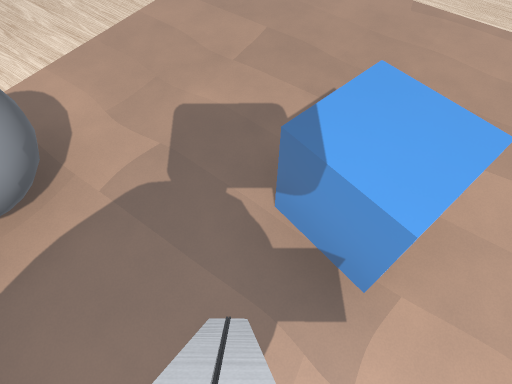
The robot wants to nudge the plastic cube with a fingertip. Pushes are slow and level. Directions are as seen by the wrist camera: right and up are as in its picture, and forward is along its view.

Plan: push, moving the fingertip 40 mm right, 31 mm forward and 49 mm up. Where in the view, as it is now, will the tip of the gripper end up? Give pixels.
[330, 178]

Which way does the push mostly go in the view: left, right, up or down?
up

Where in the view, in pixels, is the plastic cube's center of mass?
[372, 178]

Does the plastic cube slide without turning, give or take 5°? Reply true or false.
false
